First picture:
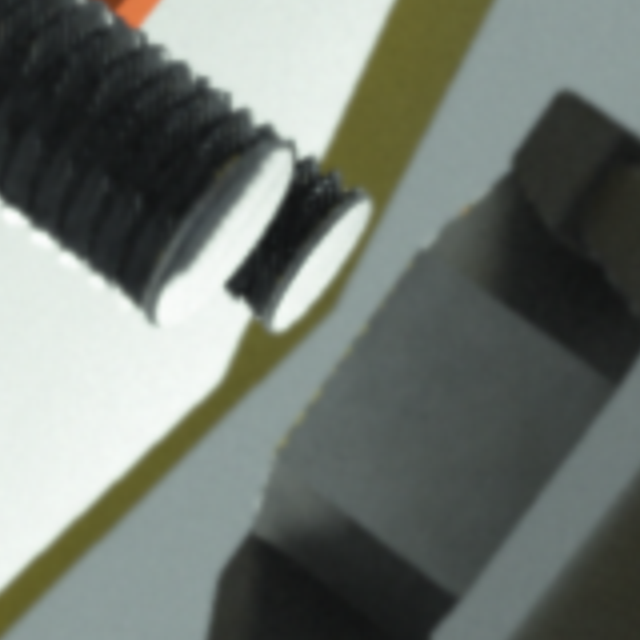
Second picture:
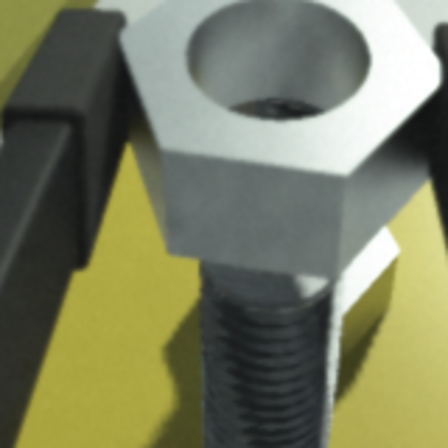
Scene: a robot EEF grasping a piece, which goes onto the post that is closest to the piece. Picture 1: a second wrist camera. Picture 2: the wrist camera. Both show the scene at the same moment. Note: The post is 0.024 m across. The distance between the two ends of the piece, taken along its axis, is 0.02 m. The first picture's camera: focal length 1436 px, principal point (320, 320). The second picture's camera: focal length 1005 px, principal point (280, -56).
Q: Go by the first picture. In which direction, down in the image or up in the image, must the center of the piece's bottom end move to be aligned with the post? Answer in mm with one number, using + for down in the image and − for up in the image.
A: 0.0
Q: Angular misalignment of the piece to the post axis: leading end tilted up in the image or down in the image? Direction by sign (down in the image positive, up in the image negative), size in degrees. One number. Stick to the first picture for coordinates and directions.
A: 0
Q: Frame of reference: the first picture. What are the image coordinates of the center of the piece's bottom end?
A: (378, 350)
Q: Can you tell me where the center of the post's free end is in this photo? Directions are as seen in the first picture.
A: (226, 239)
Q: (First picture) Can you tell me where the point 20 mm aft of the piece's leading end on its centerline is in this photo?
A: (544, 472)
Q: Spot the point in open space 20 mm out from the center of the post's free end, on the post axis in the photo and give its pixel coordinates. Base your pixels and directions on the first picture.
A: (385, 356)
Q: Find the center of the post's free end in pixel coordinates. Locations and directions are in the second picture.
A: (273, 243)
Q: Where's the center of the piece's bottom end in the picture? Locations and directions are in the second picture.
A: (275, 158)
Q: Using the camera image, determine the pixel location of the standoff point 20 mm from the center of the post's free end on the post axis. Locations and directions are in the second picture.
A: (276, 154)
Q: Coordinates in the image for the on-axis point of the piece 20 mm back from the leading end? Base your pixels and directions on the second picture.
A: (278, 55)
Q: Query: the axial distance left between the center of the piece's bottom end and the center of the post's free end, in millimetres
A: 19.1 mm
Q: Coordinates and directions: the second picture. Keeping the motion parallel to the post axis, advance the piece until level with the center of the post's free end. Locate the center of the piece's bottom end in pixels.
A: (272, 243)
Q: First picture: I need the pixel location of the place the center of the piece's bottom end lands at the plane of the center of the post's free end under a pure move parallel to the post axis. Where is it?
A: (227, 238)
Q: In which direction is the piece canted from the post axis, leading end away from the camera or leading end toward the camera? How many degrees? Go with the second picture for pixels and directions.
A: 0°
